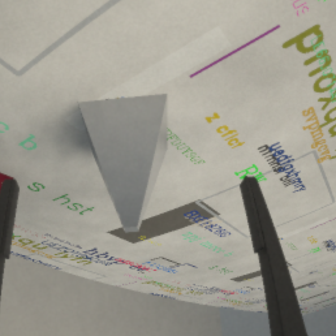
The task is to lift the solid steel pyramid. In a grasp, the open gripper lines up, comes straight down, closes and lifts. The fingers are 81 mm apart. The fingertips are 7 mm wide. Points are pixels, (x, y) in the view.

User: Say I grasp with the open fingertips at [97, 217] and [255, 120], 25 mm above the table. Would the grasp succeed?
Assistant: No
